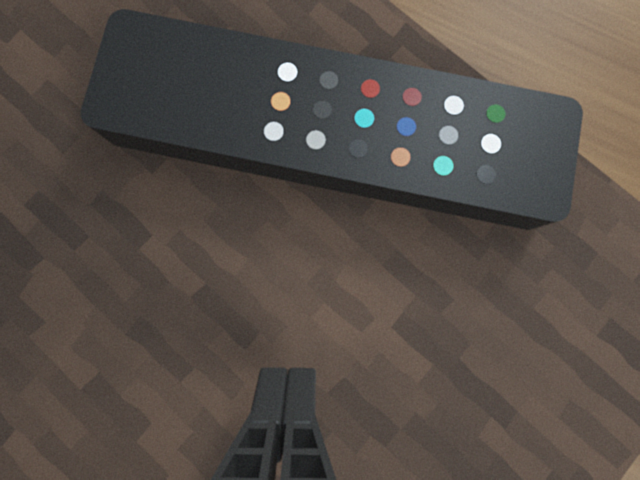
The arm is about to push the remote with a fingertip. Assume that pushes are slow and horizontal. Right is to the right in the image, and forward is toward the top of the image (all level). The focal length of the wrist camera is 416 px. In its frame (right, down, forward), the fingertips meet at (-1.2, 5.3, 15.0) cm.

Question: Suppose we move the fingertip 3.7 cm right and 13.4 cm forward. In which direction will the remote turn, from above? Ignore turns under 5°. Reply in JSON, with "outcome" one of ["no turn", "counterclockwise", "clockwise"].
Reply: {"outcome": "counterclockwise"}
